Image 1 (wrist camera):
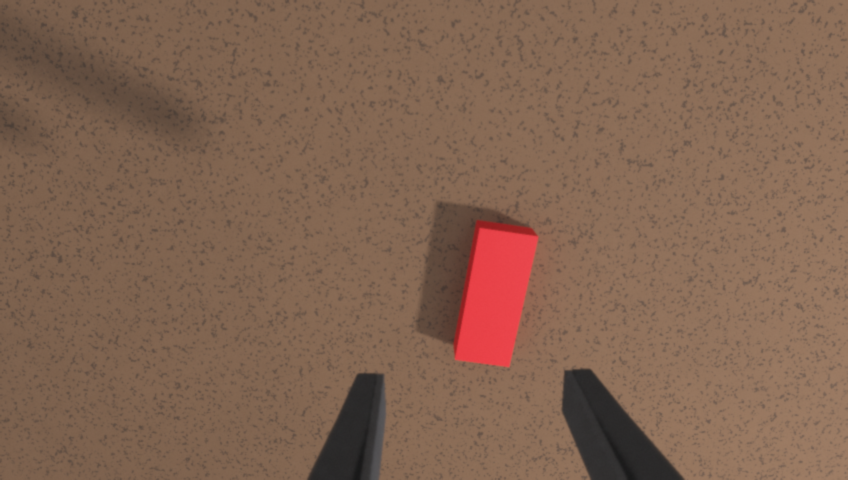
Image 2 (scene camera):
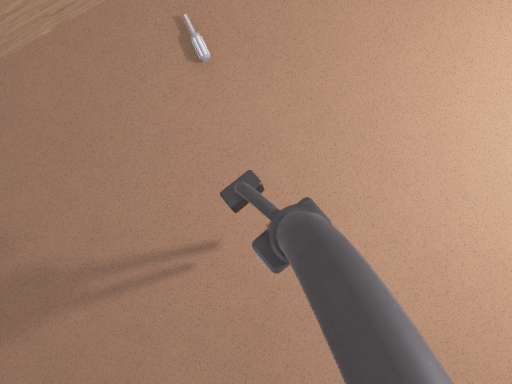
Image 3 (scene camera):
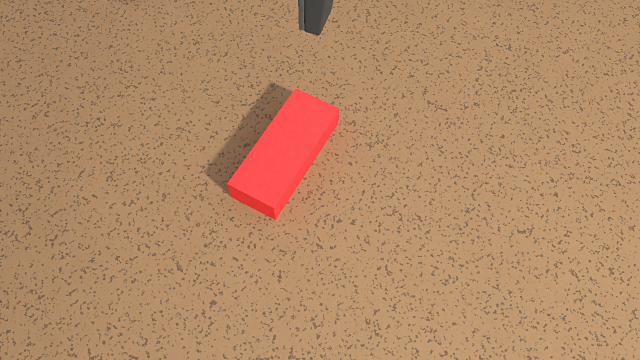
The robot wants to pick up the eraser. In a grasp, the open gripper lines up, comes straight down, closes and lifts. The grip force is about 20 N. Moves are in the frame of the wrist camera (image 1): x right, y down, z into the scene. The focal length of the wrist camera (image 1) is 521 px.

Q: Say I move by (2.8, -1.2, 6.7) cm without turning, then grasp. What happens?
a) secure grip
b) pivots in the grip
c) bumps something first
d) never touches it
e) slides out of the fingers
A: c

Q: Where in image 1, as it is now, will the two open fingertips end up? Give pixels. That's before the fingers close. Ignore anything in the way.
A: (477, 302) and (590, 300)

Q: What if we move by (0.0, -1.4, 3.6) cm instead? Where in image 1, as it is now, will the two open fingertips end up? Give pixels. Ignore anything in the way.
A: (394, 310) and (529, 307)

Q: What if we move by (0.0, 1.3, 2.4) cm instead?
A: (391, 414) and (539, 411)

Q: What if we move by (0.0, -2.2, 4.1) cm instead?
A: (395, 280) and (526, 277)

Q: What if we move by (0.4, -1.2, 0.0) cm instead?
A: (403, 340) and (580, 336)

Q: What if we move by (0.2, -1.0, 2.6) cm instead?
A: (400, 328) and (545, 325)

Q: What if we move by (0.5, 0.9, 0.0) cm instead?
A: (409, 433) and (586, 429)

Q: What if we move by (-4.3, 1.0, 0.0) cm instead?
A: (193, 437) and (370, 433)
